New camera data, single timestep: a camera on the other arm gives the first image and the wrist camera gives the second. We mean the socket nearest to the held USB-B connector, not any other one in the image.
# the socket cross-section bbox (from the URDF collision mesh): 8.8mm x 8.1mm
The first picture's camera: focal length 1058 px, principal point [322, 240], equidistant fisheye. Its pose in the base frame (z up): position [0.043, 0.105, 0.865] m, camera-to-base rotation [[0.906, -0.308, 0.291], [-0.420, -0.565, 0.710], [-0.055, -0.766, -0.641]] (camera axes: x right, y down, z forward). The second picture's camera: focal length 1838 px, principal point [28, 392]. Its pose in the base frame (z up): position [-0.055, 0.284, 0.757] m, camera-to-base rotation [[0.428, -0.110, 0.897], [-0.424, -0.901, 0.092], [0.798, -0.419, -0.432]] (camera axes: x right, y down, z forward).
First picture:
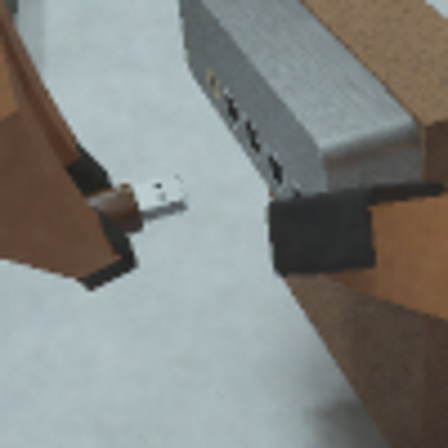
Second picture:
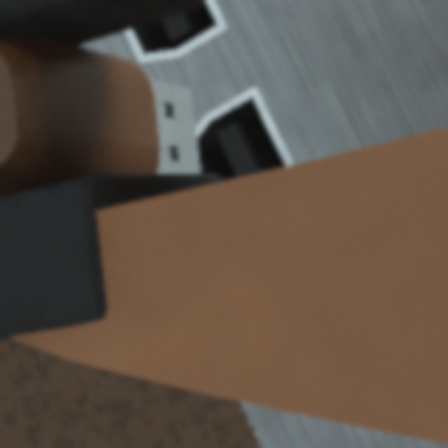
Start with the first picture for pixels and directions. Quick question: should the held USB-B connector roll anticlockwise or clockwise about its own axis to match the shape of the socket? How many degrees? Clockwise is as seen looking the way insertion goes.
19° anticlockwise

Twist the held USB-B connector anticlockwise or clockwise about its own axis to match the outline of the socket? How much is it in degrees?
19° anticlockwise

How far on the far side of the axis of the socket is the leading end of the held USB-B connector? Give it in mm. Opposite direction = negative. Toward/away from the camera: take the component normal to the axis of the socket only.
-1

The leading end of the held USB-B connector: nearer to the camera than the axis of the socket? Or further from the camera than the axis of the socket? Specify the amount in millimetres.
1 mm nearer

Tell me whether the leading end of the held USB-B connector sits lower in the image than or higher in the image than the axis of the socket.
higher

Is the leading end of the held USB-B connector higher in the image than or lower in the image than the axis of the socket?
higher

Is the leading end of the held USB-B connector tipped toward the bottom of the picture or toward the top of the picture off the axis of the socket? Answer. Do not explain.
down
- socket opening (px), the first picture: [276, 170]
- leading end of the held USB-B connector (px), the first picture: [182, 193]
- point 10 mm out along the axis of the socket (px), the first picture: [239, 181]
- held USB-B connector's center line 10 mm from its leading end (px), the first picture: [144, 204]
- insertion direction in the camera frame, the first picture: [0.91, -0.30, 0.28]
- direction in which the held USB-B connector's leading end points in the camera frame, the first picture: [0.93, -0.27, 0.25]
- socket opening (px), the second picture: [236, 156]
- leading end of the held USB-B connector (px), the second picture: [157, 143]
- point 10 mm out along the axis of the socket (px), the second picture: [200, 154]
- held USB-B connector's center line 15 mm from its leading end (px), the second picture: [82, 131]
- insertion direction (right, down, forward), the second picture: [0.44, -0.10, 0.90]
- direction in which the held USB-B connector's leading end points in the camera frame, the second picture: [0.45, -0.06, 0.89]
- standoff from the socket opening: 25 mm
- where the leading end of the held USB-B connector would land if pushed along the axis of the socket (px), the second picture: [254, 150]
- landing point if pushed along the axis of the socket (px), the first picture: [276, 165]
